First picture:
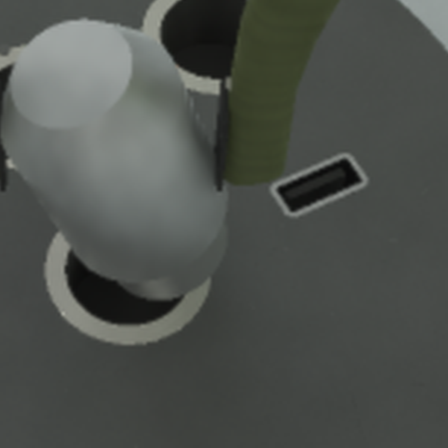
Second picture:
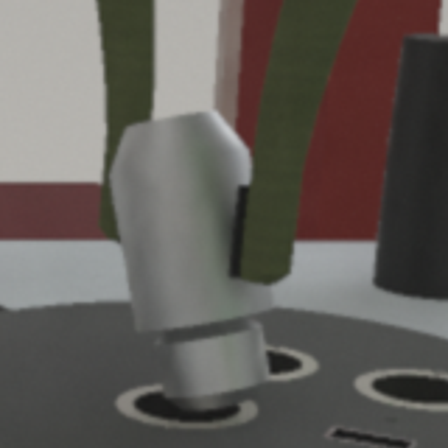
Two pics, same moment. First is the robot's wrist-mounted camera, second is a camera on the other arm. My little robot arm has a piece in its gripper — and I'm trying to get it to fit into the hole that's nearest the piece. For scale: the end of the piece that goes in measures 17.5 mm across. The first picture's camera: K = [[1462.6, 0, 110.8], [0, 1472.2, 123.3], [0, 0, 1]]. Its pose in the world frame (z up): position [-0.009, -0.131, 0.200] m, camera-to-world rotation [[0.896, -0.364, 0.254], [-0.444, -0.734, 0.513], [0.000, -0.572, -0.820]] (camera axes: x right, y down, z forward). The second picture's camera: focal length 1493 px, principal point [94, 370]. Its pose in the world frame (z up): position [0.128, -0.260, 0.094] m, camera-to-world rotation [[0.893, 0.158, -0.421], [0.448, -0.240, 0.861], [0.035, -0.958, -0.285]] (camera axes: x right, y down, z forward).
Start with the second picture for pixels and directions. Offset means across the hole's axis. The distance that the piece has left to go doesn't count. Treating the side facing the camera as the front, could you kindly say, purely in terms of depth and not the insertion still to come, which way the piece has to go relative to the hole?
Toward the back
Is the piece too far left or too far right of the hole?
right
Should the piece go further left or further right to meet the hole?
left
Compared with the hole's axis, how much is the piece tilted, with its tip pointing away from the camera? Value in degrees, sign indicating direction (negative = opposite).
-10
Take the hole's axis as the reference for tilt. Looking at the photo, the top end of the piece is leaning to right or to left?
left
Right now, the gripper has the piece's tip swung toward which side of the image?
Right
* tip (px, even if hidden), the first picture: [170, 250]
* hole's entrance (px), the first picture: [128, 268]
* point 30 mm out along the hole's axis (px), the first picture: [130, 149]
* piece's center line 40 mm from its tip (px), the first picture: [87, 102]
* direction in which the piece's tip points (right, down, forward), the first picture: [0.28, 0.51, 0.81]
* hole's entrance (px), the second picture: [186, 405]
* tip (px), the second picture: [219, 402]
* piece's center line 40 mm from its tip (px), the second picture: [178, 159]
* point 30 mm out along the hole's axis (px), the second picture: [196, 227]
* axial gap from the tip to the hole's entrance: 2 mm
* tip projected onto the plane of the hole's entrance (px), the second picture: [219, 413]
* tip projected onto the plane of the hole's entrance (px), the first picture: [170, 257]
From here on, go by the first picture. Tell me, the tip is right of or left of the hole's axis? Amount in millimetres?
right, 6 mm
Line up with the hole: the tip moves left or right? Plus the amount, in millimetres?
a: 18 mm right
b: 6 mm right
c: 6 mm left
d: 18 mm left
c
